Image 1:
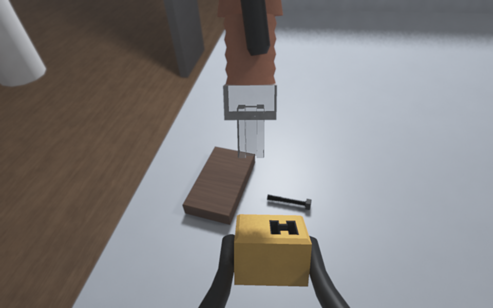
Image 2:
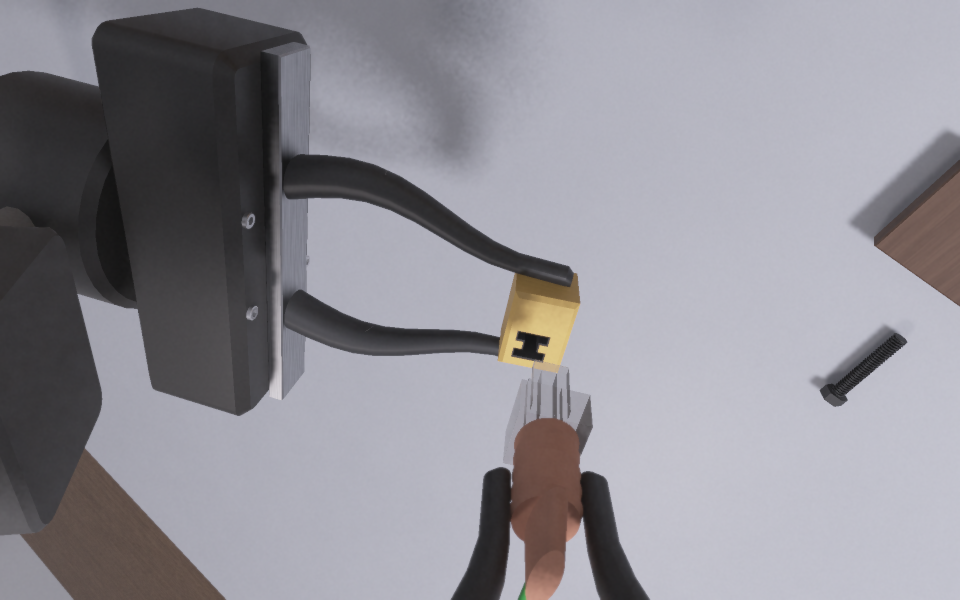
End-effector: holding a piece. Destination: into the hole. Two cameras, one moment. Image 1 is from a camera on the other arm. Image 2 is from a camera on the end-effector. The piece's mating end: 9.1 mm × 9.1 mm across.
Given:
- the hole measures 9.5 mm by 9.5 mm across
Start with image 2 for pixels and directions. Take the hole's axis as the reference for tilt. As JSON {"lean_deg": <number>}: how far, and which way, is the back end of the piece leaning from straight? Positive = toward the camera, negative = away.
{"lean_deg": 2}
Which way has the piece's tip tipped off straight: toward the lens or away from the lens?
Away from the lens, by 2°.
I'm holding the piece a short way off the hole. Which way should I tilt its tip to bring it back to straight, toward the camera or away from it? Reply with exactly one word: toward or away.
toward
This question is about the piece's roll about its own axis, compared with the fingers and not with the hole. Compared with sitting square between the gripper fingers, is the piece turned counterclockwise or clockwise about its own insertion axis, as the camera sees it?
Clockwise
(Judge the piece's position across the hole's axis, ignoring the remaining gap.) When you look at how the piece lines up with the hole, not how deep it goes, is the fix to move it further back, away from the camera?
Yes
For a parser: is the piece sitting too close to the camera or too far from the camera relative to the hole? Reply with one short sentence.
It is too close to the camera.
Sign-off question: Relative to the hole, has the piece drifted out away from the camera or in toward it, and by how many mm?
In toward the camera, 11.9 mm
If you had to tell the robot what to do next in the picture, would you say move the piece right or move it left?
I'd say move it left.
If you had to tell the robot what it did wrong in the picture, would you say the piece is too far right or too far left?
I'd say it's too far right.
